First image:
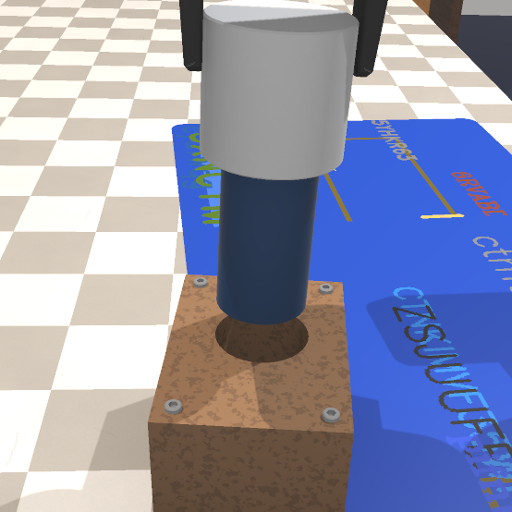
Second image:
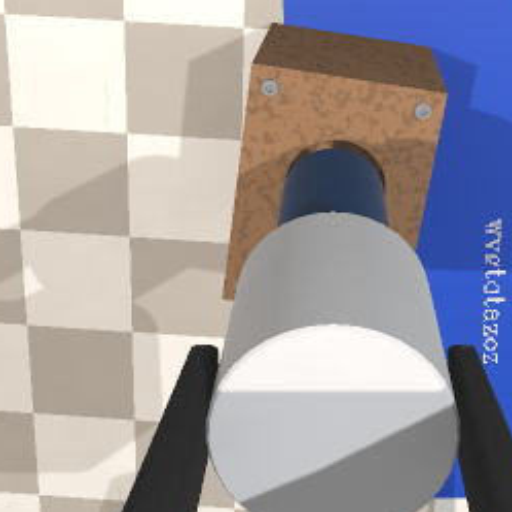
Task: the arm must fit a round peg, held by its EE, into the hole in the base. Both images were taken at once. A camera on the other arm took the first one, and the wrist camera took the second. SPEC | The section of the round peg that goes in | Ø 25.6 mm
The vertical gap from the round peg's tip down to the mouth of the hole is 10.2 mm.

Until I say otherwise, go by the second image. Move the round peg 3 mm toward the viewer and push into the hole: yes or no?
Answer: No. That move goes the wrong way. Shift the round peg 3 mm away from the viewer. Then push it straight in.
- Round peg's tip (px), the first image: (261, 299)
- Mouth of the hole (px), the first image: (261, 333)
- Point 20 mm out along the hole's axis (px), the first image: (264, 274)
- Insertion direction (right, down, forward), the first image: [-0.03, 0.86, 0.51]
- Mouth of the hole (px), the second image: (335, 186)
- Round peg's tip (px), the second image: (333, 195)
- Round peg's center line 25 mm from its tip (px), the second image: (333, 246)
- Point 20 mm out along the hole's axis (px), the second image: (332, 224)
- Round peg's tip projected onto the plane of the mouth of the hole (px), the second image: (334, 178)
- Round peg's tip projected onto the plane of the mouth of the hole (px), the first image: (260, 328)
